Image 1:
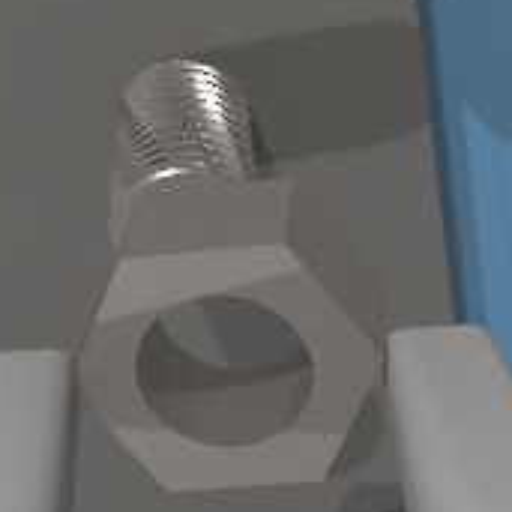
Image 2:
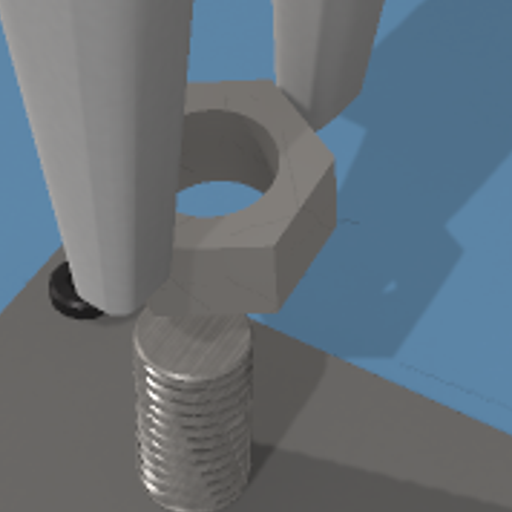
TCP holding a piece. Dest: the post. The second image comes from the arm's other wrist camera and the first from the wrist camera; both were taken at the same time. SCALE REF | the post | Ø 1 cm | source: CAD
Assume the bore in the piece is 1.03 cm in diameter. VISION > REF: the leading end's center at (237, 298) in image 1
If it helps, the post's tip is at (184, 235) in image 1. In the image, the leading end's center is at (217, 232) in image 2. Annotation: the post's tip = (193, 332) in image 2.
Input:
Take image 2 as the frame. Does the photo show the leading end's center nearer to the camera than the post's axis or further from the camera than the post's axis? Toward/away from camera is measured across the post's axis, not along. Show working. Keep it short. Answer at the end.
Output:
Image 2: leading end at (217, 232), post at (193, 332)
Image 1: leading end at (237, 298), post at (184, 235)
Let g be the gap along the axis, d the offset away from image 2's camera, and s the offset to the right in image 2
s ≈ 1.8 mm
In image 2 it looks 7.7 mm out along the axis: 0.65 g + 0.76 d - 0.01 s = 7.7
In image 1 it looks 3.9 mm out along the axis: 0.46 g - 0.56 d + 0.69 s = 3.9
Solving: g = 8.9 mm, d = 2.6 mm
Answer: Further
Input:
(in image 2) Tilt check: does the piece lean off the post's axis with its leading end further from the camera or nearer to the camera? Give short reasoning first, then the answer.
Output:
If it were straight, the piece would be seen about 44° from end-on
It's seen about 38° from end-on
Its rear end leans 44 - 38 = 6° nearer to the camera, so its leading end points further from the camera
Answer: Further
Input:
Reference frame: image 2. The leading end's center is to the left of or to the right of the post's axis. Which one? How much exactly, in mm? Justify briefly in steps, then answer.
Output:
Leading end at (217, 232), post at (193, 332)
Gap along the axis ≈ 8.9 mm
Pushed straight on, it lands at (216, 308)
Its miss has a component of 22.5 px to the right
Scale that way ≈ 12.42 px/mm
Offset = 22.5 / 12.42 = 1.8 mm
Answer: 1.8 mm right
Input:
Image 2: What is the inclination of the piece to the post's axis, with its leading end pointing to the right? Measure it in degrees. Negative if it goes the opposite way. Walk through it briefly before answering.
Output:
Leading end at (217, 232)
10 mm back along its center line: (208, 148)
If it were straight, that would be at (218, 138)
The difference has a component of 9.8 px to the left
At about 13.64 px/mm, that's 9.8 / 13.64 = 0.7 mm
Its rear end leans asin(0.7 / 10) = 4° that way, so its leading end points to the right
Answer: 4
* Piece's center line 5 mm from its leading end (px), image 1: (229, 341)
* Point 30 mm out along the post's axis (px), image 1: (190, 505)
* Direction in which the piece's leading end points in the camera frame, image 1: [0.11, -0.49, 0.86]
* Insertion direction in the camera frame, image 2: [0.00, 0.67, 0.74]
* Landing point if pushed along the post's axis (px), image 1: (232, 231)
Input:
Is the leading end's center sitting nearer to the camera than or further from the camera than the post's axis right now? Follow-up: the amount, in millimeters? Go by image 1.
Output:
0.1 mm nearer
